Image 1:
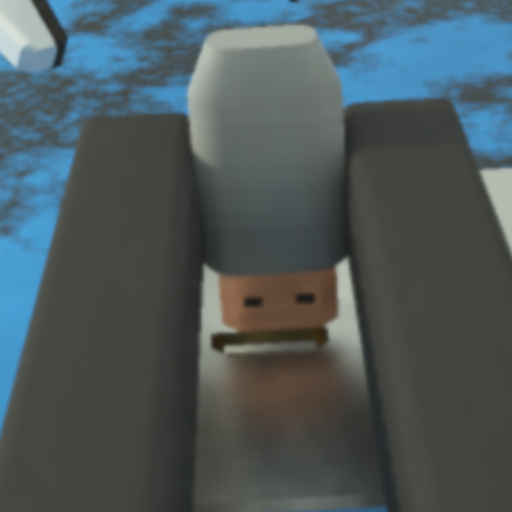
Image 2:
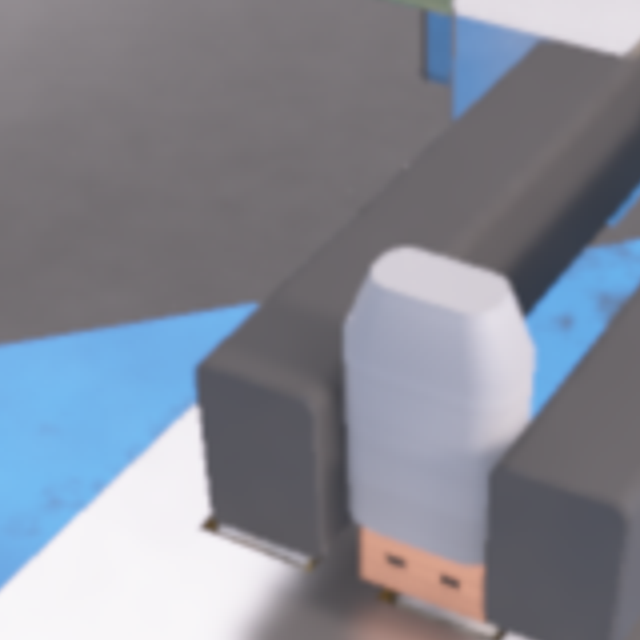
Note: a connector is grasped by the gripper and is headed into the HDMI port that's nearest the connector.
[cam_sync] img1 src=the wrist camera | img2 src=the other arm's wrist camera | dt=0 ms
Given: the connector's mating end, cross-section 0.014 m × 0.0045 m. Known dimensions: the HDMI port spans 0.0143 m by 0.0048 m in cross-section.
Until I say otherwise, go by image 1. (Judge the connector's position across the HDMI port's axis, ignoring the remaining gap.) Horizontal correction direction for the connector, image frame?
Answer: left

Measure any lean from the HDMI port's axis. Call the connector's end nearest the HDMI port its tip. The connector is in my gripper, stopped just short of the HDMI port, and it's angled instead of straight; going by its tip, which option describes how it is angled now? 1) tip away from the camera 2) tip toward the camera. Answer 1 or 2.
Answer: 2
